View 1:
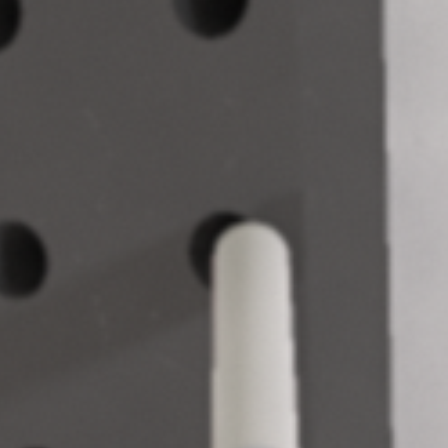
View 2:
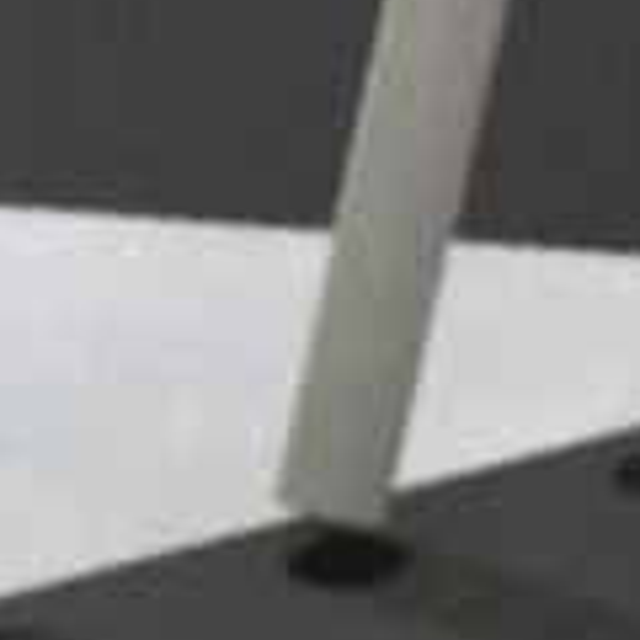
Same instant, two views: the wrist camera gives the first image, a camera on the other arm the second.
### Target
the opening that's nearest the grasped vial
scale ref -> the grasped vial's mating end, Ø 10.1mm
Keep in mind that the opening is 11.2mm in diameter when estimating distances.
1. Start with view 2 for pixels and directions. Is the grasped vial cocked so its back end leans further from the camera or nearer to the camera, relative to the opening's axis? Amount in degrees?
23° further

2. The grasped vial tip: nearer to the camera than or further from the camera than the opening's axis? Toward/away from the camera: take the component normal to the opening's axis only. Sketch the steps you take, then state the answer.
View 2: tip at [327, 518], opening at [349, 561]
View 1: tip at [251, 254], opening at [225, 253]
Let g be the gap along the axis, d the offset away from view 2's camera, and s the offset to the right in view 2
s ≈ -1.5 mm
In view 2 it looks 3.9 mm out along the axis: 0.91 g + 0.41 d = 3.9
In view 1 it looks -3.5 mm out along the axis: 0.28 g - 0.82 d + 0.51 s = -3.5
Solving: g = 2.4 mm, d = 4.2 mm
So: Further

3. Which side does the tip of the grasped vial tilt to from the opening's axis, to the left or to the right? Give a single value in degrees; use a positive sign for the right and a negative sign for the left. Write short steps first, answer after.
Tip at [327, 518]
30 mm back along its center line: [404, 183]
If it were straight, that would be at [292, 191]
The difference has a component of 114.1 px to the right
At about 11.72 px/mm, that's 114.1 / 11.72 = 9.7 mm
Its back end leans asin(9.7 / 30) = 19° that way, so its tip points to the left
So: -19
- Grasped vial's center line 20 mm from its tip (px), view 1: [253, 333]
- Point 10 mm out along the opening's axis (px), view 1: [205, 257]
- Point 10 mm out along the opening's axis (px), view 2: [338, 455]
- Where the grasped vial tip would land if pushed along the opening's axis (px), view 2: [329, 543]
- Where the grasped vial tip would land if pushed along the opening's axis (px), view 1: [255, 253]
